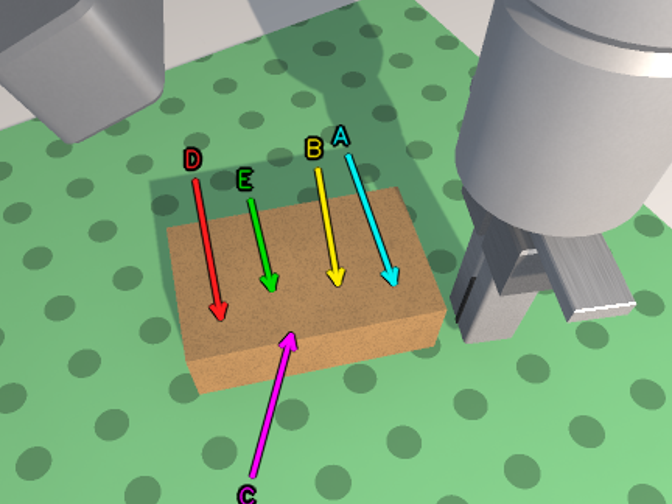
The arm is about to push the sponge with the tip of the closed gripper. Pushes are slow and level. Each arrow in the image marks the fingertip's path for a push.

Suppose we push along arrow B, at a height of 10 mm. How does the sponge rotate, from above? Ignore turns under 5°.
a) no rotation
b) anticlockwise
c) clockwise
c
